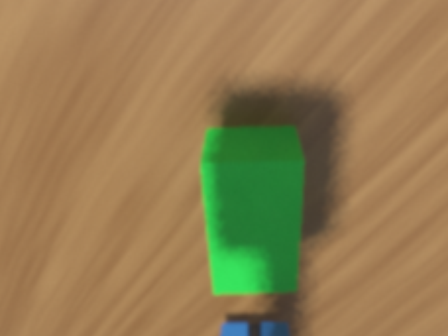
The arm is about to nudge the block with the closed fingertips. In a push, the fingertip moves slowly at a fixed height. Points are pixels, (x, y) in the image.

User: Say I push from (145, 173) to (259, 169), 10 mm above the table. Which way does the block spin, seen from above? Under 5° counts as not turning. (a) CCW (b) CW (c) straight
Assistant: b
